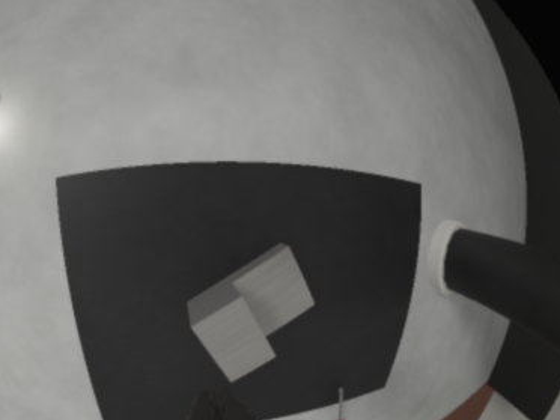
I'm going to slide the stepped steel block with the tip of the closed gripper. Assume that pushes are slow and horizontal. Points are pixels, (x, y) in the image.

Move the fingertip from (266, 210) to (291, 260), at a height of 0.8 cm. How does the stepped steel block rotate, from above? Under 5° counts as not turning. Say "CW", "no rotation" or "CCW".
CW
